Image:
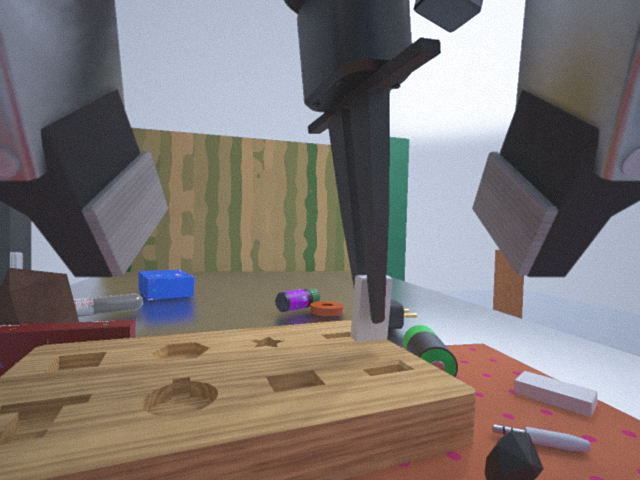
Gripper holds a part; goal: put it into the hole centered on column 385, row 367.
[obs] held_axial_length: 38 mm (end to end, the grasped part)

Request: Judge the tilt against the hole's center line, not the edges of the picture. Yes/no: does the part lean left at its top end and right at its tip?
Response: no
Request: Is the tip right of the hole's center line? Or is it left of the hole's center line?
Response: left
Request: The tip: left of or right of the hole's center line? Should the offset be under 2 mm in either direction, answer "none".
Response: left
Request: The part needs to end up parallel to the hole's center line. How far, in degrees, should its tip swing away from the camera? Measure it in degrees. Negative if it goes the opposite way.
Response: -4.5
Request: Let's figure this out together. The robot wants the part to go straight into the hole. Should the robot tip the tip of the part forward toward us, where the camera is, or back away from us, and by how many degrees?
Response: Forward toward us, 4.5 degrees.
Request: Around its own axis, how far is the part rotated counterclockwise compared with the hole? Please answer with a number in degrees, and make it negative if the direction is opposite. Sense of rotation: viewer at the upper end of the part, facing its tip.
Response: 0.0
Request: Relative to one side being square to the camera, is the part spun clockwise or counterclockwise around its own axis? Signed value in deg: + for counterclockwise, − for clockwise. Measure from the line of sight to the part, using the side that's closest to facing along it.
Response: 31.4
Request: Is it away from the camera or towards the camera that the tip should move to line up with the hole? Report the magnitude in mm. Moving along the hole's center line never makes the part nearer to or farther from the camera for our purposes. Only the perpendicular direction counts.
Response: towards, 20.2 mm
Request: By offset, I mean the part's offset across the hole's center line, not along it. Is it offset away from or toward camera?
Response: Away
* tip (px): (368,338)
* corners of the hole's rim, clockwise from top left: (361,366), (398,361), (410,368), (371,374)
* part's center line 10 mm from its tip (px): (370,322)
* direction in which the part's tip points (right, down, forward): [-0.07, 0.99, 0.12]
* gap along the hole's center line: 8.3 mm
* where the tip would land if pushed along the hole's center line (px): (368,352)
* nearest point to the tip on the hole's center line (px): (386,352)
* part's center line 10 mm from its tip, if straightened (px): (369,322)
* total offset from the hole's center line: 22.5 mm
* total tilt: 5.6°
